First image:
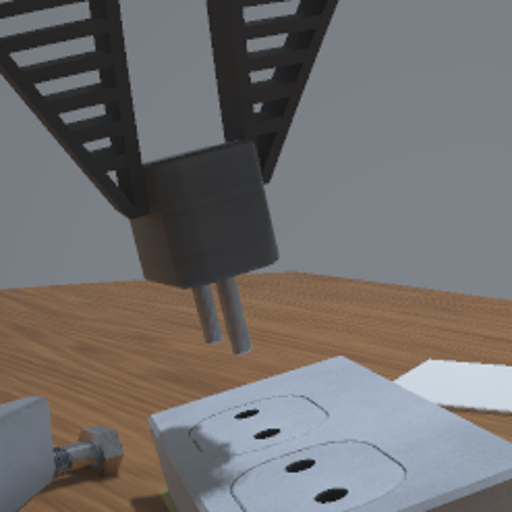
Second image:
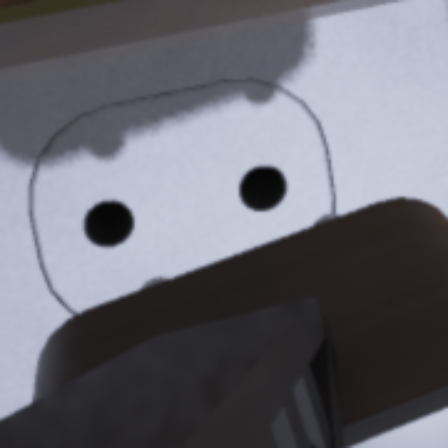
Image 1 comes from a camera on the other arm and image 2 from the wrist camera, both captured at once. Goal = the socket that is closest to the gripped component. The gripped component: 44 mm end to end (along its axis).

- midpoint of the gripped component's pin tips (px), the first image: (228, 347)
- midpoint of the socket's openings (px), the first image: (256, 423)
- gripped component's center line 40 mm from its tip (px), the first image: (185, 172)
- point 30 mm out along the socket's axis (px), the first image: (223, 294)
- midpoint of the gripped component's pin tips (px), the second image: (245, 261)
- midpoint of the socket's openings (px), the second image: (186, 205)
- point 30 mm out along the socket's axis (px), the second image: (213, 352)
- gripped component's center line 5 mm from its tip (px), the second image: (251, 286)
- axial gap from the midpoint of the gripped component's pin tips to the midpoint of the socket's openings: 17 mm
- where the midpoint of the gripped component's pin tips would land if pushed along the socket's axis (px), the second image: (225, 189)
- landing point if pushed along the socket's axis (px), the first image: (247, 419)
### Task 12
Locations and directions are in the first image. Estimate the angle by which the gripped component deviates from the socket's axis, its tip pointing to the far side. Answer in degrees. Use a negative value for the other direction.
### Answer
0
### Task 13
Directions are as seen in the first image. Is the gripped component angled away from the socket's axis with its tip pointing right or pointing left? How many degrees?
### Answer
0°
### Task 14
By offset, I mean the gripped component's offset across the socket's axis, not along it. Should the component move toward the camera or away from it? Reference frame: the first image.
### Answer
toward
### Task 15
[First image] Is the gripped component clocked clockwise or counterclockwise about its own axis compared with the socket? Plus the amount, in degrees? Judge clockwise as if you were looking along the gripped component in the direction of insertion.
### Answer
counterclockwise, 8°
